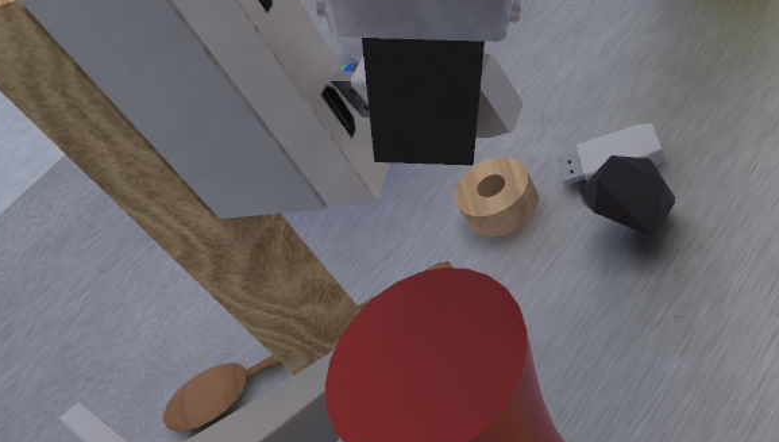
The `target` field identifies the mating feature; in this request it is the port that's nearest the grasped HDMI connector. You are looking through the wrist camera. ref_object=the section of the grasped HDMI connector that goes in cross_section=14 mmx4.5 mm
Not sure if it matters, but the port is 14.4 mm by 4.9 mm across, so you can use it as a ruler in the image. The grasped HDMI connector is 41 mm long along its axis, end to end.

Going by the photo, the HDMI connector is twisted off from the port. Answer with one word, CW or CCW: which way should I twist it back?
CW
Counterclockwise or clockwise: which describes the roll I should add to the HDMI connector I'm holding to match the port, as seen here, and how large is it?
Clockwise, 9°.
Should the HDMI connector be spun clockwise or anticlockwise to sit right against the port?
clockwise
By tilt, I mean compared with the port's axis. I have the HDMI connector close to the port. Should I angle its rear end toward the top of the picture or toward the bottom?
Top
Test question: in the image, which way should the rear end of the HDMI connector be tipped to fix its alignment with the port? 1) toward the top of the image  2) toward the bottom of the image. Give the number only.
1
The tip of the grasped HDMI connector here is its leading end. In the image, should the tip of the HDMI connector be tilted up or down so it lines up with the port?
down
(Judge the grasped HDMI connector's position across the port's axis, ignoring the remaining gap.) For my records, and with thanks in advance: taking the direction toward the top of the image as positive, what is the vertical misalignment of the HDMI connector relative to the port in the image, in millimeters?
+3.8 mm
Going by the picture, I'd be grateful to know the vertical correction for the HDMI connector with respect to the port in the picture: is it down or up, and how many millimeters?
Down, 3.8 mm
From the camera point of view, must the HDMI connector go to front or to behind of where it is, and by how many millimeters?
To front, 1.6 mm
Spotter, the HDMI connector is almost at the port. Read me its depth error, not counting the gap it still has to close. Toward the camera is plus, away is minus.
-1.6 mm
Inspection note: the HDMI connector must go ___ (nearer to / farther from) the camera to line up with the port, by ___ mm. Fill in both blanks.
Nearer to, 1.6 mm
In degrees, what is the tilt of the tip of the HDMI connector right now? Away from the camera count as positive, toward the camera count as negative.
+10°
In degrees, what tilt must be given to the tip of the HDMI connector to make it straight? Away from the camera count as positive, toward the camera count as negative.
-10°
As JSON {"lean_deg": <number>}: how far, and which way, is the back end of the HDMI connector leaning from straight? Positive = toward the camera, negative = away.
{"lean_deg": 10}
